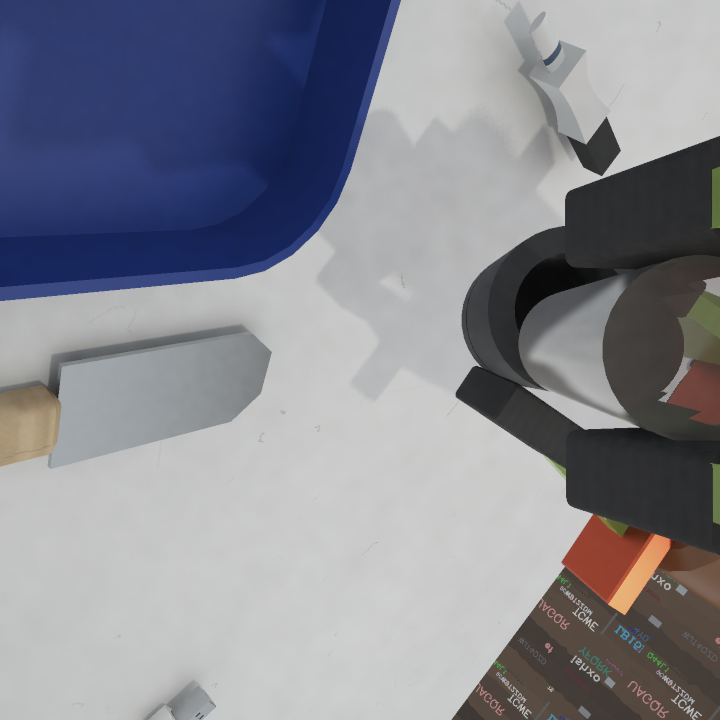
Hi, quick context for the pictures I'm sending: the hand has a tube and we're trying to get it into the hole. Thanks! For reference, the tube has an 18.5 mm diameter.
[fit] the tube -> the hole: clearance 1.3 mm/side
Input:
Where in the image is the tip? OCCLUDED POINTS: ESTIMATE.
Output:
(570, 343)
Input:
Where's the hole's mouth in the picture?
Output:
(572, 309)
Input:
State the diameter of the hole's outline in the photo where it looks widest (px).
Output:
116 px
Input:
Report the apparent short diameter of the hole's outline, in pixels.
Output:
114 px
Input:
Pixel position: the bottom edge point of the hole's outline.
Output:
(572, 367)
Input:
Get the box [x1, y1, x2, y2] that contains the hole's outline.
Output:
[514, 252, 630, 367]
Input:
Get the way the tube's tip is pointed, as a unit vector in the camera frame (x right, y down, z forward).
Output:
[0.07, -0.03, 1.00]
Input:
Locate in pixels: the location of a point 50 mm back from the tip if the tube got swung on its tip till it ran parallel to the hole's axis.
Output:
(686, 336)
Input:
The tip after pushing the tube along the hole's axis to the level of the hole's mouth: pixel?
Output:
(565, 343)
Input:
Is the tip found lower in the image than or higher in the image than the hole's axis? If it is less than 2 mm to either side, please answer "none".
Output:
Lower
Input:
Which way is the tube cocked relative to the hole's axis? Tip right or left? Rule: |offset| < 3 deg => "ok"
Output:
Right
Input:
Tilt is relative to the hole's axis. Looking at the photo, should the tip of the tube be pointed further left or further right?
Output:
It should be pointed further left.
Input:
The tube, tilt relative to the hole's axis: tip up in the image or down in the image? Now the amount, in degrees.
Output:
Up, 1.4 deg
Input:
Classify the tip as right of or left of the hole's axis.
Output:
Left
